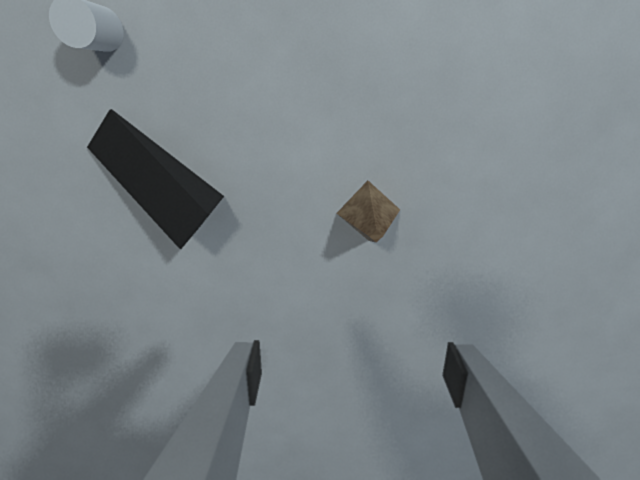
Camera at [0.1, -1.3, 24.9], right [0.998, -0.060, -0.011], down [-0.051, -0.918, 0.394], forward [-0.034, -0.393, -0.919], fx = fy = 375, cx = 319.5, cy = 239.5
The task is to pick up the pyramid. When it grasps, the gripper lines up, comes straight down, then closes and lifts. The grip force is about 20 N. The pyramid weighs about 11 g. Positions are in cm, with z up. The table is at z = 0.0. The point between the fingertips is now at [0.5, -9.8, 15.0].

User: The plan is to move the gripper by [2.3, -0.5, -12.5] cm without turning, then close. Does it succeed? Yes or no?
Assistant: Yes

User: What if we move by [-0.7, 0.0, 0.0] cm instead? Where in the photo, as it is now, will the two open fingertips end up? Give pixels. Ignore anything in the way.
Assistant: [240, 357] and [423, 359]

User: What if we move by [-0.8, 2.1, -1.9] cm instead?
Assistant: [240, 273] and [411, 275]

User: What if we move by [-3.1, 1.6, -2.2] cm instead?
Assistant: [181, 285] and [344, 286]
